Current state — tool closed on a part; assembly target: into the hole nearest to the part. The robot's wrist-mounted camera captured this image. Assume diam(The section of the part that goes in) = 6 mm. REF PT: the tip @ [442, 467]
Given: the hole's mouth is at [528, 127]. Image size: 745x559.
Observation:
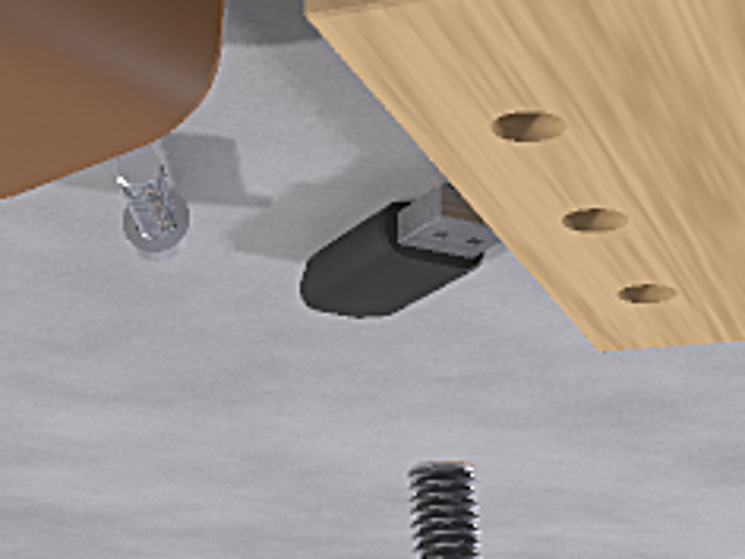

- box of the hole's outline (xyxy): [490, 111, 566, 142]
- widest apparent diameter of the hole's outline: 76 px
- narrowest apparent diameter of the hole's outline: 30 px
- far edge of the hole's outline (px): [528, 142]
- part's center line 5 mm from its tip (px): [445, 532]
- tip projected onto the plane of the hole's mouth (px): [436, 115]

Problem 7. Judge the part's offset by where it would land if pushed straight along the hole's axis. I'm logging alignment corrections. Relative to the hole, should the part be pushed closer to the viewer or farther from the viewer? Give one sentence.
It should be pushed farther from the viewer.

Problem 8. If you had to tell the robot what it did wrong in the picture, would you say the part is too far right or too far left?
I'd say it's too far left.
